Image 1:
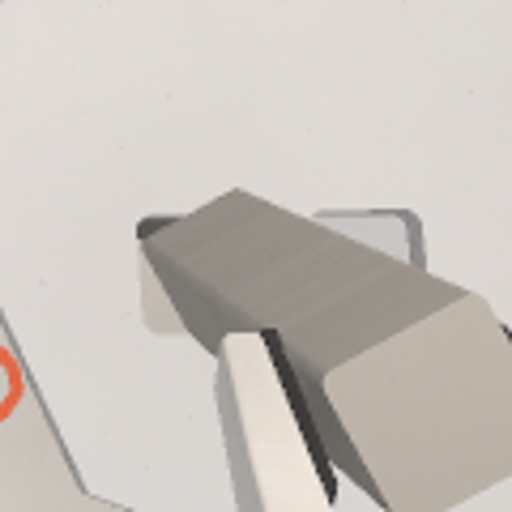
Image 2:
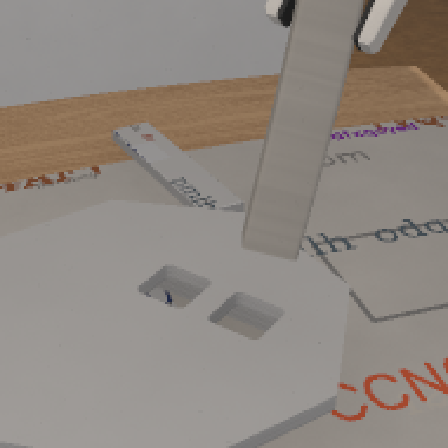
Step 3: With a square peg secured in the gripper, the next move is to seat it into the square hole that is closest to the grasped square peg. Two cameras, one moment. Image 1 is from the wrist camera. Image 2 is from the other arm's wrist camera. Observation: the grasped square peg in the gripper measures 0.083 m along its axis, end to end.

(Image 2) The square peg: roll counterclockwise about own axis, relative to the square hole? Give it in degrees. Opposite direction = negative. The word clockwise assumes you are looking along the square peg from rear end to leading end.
28

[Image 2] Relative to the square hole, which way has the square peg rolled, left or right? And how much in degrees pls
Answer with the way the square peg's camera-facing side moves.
28° right

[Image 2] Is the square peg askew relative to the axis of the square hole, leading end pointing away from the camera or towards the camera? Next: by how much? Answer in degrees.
12° towards

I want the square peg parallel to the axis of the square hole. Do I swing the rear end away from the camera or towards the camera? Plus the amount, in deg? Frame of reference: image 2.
12° towards

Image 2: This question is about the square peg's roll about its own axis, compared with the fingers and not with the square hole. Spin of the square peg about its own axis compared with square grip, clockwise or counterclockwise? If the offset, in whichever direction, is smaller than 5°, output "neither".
Counterclockwise

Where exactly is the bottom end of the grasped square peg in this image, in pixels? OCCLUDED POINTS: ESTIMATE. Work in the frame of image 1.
[217, 264]

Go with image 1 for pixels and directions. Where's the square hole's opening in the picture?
[197, 273]

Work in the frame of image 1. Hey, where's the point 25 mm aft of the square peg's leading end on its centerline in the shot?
[266, 295]

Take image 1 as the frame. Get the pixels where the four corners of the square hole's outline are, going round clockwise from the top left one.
[134, 215], [251, 213], [261, 331], [143, 335]

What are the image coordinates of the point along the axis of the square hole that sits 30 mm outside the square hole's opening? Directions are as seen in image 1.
[260, 250]

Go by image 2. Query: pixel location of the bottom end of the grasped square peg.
[269, 244]

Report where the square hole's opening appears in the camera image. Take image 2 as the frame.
[246, 315]

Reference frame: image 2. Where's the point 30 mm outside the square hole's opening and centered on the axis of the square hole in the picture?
[249, 235]

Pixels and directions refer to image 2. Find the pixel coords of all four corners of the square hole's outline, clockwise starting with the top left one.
[205, 319], [237, 290], [287, 310], [257, 341]

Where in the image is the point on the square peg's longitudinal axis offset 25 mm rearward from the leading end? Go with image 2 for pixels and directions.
[289, 167]

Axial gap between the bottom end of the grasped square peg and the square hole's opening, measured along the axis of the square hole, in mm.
28.2 mm

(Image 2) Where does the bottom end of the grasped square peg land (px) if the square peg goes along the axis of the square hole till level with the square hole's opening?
[265, 319]

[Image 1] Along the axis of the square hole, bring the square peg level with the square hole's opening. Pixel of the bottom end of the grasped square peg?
[162, 284]

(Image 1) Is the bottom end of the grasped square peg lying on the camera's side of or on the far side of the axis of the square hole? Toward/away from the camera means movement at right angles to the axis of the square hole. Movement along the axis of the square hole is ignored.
Camera's side
